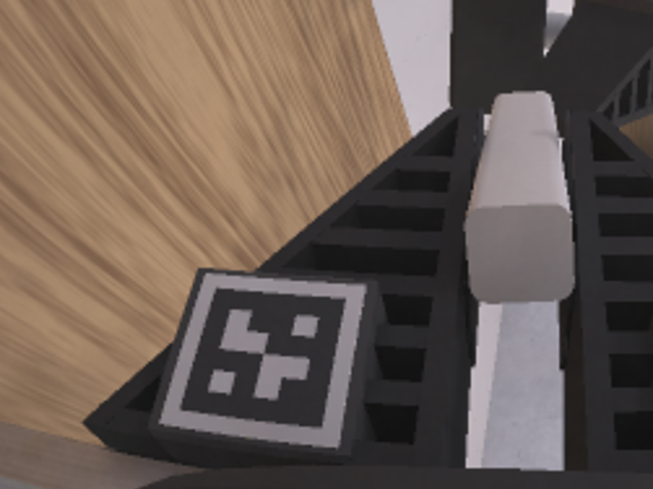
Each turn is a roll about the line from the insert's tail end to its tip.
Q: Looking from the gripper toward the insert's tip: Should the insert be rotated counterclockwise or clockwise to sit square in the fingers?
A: clockwise
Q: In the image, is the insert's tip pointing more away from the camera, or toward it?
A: away
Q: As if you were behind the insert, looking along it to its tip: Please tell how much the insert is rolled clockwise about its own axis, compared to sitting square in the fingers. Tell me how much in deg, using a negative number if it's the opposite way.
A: -5
